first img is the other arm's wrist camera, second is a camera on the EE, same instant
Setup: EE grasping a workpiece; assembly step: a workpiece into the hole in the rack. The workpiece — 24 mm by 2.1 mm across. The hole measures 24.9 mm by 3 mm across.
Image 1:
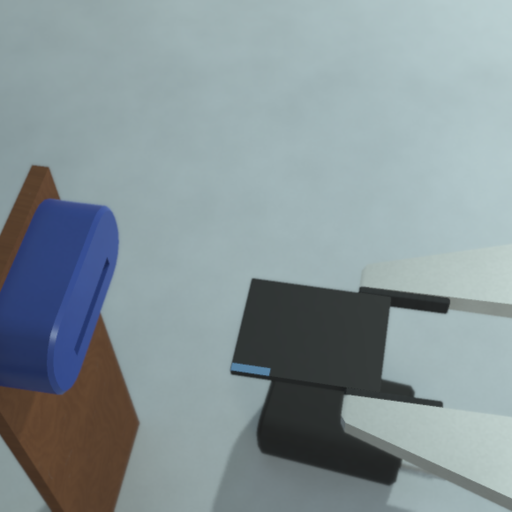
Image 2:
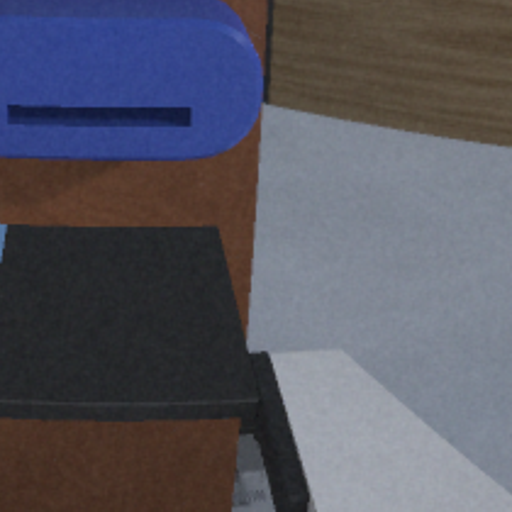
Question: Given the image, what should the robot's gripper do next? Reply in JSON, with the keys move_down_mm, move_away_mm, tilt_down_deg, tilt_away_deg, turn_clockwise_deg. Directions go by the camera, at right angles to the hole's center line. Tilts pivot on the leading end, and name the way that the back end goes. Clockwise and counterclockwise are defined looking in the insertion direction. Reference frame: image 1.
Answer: {"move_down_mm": 0.1, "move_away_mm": 0.0, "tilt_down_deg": 0, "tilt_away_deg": 0, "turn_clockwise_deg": 0}
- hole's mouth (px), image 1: [92, 304]
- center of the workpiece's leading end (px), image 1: [241, 324]
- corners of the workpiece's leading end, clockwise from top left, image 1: [251, 277], [251, 282], [230, 374], [229, 369]
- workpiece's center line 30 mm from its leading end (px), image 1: [376, 343]
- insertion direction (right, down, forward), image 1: [-0.99, -0.12, 0.11]
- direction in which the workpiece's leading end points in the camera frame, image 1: [-0.99, -0.13, 0.10]
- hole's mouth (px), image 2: [99, 117]
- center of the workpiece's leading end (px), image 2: [104, 234]
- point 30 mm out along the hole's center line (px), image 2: [102, 217]
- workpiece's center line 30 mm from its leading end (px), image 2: [108, 399]
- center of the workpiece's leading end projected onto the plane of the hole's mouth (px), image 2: [100, 116]
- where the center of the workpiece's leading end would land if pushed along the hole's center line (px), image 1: [92, 304]
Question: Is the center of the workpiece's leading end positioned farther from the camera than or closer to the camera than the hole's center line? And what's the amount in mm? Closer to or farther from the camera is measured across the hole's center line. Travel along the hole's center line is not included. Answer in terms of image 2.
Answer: closer, 0.1 mm
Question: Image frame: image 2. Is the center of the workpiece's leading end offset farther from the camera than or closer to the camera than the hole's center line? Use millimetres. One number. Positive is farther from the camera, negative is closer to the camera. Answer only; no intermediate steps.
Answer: -0.1
